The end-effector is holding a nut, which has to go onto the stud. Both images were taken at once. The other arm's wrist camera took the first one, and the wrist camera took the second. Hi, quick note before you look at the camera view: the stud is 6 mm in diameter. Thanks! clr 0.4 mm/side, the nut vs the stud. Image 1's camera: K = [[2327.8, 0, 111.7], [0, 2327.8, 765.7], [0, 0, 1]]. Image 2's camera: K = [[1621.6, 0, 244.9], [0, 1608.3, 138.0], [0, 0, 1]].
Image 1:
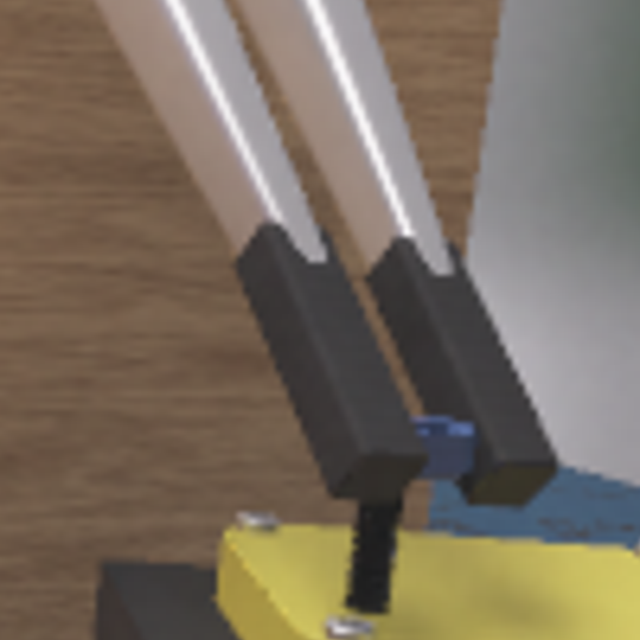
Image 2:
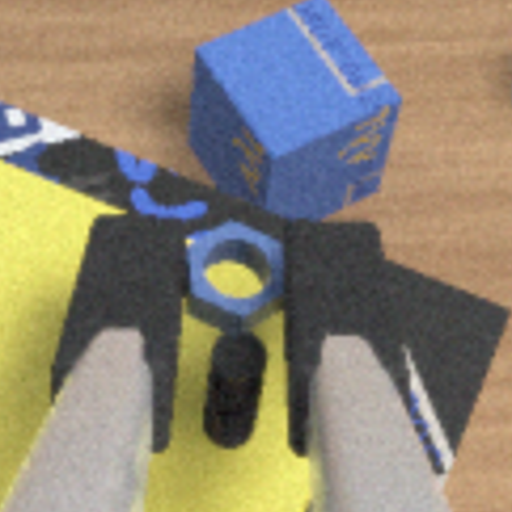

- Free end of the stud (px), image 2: (239, 353)
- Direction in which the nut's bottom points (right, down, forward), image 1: [-0.03, 0.94, 0.35]

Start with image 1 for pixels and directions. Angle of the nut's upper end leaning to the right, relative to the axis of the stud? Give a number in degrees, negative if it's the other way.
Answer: -4
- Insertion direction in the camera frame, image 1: [-0.10, 0.95, 0.31]
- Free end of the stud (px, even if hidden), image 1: (386, 462)

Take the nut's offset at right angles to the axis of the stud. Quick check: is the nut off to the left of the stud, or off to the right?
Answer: It's off to the right.

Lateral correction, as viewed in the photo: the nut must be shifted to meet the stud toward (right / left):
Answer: Left
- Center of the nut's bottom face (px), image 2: (230, 291)
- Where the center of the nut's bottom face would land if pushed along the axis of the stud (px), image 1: (427, 474)
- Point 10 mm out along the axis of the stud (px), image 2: (246, 309)
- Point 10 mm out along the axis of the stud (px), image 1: (397, 380)

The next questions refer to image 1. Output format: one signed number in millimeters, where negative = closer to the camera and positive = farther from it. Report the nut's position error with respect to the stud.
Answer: -4.6
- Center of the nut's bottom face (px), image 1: (428, 469)
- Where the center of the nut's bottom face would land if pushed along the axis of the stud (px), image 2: (229, 293)
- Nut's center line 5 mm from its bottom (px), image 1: (431, 428)

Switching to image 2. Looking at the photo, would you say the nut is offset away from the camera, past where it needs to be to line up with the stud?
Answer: Yes

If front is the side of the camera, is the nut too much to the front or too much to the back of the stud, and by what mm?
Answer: Too much to the back, 6.7 mm.
